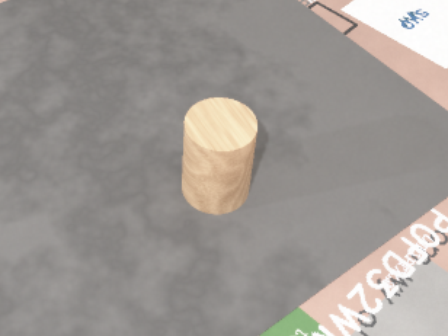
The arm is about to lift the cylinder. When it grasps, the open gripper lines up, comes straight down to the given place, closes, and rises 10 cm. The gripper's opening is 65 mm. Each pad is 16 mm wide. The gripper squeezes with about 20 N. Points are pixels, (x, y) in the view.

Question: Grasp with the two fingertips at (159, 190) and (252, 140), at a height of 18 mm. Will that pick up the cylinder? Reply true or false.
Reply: true
